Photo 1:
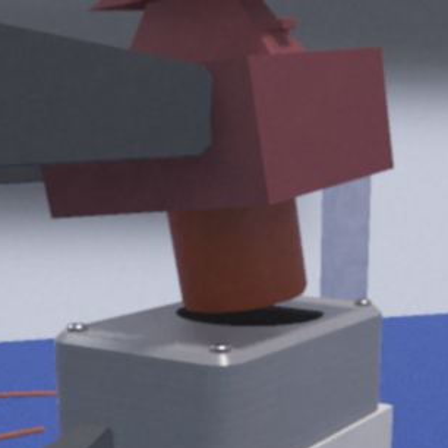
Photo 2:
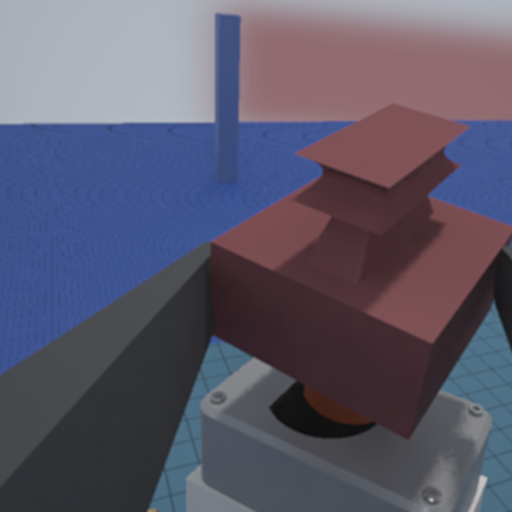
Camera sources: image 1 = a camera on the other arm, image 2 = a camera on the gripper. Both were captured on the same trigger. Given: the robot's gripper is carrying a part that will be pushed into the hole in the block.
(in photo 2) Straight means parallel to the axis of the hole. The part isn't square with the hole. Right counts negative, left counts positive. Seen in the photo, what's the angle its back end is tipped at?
-2°
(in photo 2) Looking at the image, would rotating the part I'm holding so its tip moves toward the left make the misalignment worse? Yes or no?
Yes
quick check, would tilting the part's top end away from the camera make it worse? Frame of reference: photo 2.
no
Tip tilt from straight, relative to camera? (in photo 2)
8° away from the camera.
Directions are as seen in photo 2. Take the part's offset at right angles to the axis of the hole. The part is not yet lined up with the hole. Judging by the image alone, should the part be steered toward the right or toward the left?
Toward the left
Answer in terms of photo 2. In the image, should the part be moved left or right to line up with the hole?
Left
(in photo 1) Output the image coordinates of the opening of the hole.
(250, 312)
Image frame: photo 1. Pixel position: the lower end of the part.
(246, 298)
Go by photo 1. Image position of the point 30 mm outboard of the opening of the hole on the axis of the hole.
(250, 188)
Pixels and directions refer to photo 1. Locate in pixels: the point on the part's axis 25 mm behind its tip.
(229, 192)
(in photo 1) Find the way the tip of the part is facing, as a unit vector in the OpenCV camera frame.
[0.12, 0.95, 0.29]
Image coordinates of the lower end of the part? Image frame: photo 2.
(350, 385)
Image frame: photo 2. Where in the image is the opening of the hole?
(327, 395)
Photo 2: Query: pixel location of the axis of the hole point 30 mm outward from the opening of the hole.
(335, 308)
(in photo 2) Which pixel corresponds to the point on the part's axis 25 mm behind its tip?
(361, 320)
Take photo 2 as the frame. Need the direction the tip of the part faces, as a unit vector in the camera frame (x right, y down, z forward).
[-0.12, 0.86, 0.50]
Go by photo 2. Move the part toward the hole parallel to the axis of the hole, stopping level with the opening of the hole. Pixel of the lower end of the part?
(349, 398)
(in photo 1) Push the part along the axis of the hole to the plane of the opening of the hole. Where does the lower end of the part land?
(246, 317)
